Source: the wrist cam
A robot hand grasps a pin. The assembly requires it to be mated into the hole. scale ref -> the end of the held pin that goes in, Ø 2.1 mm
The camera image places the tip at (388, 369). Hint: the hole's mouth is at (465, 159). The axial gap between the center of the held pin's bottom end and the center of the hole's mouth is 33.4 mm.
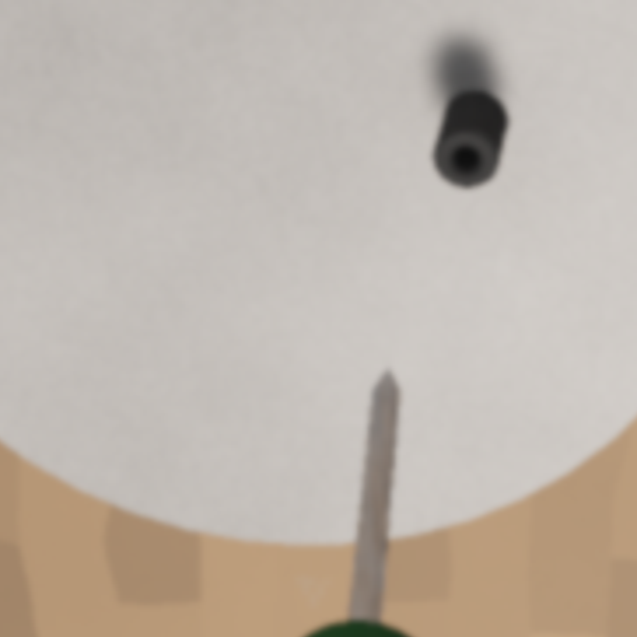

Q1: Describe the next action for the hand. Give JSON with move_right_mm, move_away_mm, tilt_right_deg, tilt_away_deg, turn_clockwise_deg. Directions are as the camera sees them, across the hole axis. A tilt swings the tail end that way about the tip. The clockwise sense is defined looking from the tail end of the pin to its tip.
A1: {"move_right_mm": 1.6, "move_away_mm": -2.2, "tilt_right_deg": -5, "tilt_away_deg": 0, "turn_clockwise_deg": 0}
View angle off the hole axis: 26 deg
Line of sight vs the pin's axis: 32 deg
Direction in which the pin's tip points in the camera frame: [-0.04, -0.40, 0.92]
